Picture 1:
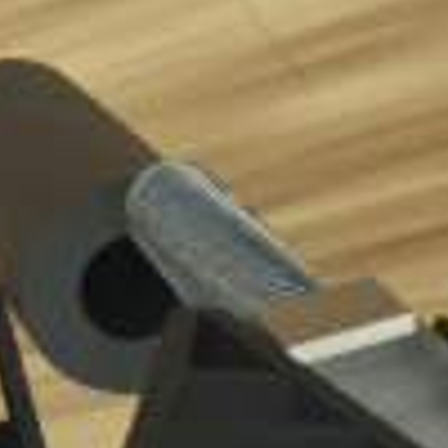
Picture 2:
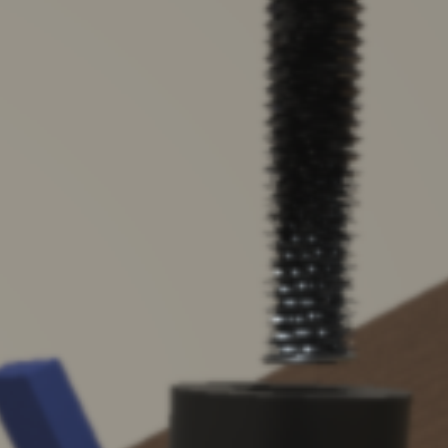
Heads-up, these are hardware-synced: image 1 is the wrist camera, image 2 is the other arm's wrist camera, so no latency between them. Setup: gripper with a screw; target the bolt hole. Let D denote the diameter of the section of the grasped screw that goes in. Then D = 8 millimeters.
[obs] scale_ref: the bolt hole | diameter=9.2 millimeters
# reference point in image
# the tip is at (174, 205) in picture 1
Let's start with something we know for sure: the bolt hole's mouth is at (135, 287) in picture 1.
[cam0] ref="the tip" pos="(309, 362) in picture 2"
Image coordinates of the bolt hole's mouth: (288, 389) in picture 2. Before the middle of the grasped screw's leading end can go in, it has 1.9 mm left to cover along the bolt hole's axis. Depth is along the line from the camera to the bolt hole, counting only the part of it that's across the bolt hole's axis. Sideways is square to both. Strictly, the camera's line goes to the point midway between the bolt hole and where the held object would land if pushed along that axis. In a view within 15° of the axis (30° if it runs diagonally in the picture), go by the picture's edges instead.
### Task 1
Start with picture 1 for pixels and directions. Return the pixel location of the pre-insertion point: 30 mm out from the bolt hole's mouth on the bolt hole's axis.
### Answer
(259, 424)

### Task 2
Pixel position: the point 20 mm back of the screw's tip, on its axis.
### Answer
(243, 283)

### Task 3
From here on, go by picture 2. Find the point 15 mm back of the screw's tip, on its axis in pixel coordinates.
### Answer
(311, 185)

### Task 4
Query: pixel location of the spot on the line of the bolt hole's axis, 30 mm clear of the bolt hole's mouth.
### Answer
(313, 11)

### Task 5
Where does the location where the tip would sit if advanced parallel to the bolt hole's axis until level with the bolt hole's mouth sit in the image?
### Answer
(307, 384)

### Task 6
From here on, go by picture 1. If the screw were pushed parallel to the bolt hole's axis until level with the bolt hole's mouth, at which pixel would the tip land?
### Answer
(167, 199)

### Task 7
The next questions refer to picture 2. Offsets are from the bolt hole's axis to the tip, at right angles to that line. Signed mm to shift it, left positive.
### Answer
1.5 mm

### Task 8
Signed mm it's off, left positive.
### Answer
-1.5 mm

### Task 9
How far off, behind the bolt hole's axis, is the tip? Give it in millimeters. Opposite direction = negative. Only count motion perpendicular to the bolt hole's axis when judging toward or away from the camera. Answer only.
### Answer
7.5

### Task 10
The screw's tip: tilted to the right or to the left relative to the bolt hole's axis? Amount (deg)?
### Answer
right, 3°

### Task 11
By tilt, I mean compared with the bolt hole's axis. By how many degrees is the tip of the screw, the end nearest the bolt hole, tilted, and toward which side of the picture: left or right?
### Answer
3° to the right
